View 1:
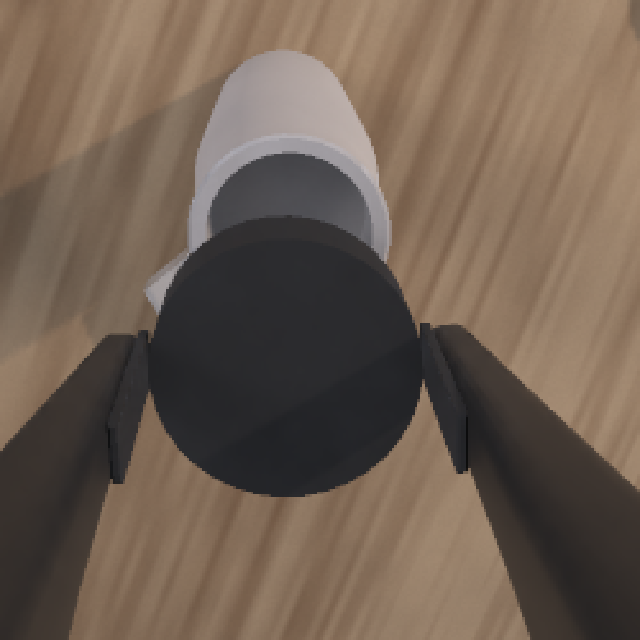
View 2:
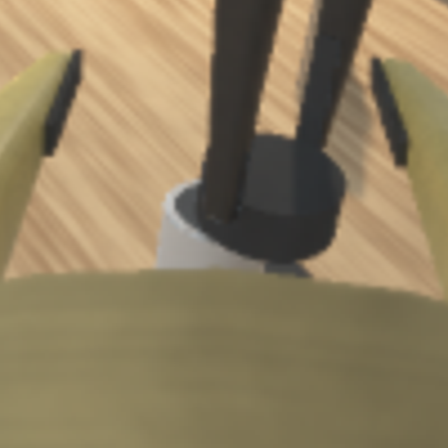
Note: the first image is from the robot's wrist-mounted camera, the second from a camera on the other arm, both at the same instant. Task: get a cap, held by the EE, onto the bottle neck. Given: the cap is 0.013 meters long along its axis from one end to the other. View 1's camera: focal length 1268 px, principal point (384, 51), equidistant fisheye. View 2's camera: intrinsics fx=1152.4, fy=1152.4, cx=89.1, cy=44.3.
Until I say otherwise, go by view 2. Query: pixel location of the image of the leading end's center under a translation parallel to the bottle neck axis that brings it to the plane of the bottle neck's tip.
(261, 234)

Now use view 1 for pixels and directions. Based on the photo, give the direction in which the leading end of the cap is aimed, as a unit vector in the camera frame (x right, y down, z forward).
[-0.09, -0.08, 0.99]

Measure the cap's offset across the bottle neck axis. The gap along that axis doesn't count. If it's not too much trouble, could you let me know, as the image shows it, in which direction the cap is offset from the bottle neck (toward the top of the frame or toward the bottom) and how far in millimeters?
Toward the bottom of the frame, 13 mm

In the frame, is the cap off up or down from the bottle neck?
down

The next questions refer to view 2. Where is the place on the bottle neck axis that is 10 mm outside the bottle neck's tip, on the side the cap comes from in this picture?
(225, 174)

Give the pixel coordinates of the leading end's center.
(264, 219)

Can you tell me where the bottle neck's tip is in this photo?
(219, 209)

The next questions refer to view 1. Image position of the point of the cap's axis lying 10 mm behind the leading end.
(285, 363)

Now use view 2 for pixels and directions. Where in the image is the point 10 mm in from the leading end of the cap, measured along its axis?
(271, 183)

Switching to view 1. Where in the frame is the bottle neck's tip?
(289, 235)

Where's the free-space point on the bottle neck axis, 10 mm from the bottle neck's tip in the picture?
(290, 253)

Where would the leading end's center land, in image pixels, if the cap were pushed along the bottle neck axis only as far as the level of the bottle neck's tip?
(284, 328)

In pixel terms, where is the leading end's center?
(284, 338)
